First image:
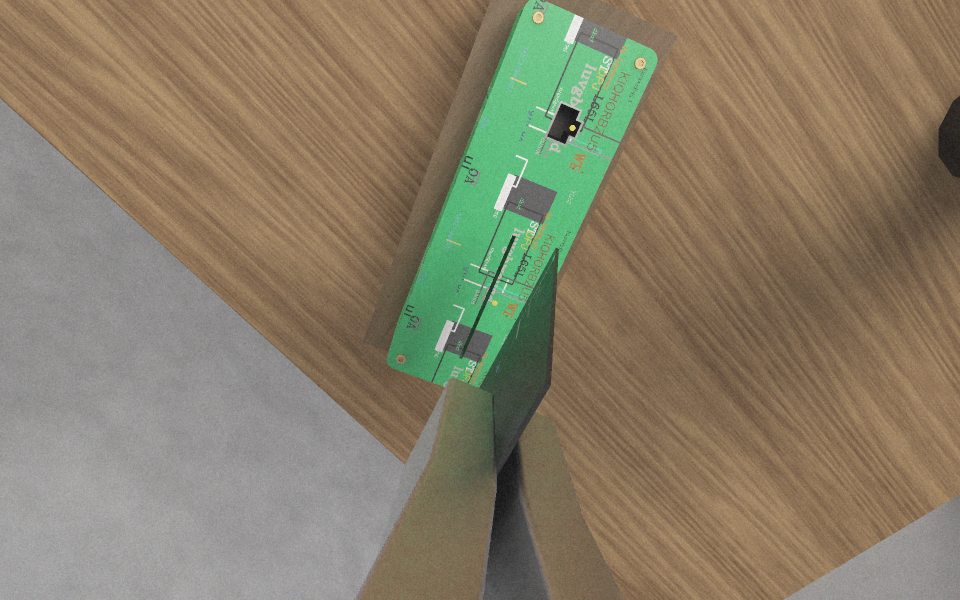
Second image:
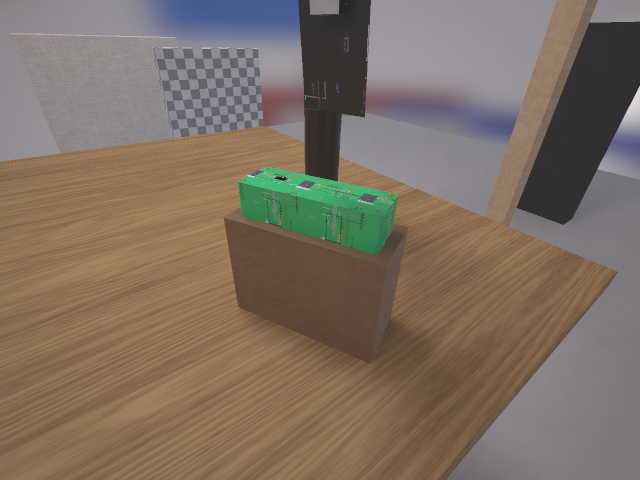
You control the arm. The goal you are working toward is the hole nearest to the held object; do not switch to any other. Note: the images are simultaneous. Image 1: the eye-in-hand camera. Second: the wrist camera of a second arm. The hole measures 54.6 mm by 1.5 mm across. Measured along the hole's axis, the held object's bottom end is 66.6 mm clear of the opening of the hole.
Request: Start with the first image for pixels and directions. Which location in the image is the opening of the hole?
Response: (486, 299)
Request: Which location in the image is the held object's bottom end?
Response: (512, 330)
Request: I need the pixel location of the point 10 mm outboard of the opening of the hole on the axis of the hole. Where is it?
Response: (486, 308)
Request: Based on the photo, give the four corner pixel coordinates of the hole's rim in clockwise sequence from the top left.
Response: (511, 237), (515, 238), (462, 357), (459, 356)
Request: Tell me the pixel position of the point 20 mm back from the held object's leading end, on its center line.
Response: (505, 358)
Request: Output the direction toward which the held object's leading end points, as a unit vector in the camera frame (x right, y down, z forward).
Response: [0.13, -0.32, 0.94]
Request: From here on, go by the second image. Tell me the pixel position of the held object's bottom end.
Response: (333, 112)
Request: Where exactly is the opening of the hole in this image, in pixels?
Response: (347, 193)
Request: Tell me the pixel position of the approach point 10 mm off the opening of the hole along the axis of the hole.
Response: (348, 182)
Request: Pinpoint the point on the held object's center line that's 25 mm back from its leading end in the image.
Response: (333, 78)
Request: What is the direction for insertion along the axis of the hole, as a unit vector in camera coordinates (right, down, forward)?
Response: [-0.02, 0.85, 0.53]
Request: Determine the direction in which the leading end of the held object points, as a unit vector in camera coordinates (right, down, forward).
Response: [0.03, 0.77, 0.63]
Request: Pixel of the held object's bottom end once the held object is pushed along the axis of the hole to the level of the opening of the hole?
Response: (330, 189)
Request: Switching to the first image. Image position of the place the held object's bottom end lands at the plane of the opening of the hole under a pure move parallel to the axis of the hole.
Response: (503, 261)
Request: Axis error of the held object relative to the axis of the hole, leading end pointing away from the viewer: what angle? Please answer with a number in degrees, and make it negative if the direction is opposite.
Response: 3
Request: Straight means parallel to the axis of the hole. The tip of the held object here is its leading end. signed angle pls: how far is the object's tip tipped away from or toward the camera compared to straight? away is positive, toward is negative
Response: +3°
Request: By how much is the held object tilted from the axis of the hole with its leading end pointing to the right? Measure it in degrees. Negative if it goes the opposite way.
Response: 7
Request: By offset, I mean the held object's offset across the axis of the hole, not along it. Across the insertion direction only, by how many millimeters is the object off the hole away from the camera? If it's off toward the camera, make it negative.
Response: -15.0 mm
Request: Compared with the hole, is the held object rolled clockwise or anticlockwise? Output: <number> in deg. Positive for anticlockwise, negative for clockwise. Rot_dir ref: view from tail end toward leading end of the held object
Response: -4
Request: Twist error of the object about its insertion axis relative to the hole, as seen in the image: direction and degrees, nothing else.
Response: clockwise 4°
